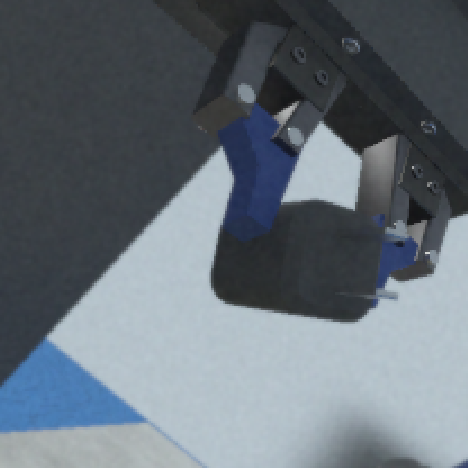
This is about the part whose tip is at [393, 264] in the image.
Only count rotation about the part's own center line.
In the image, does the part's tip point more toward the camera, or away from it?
toward
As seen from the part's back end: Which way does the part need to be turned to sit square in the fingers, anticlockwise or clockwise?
anticlockwise
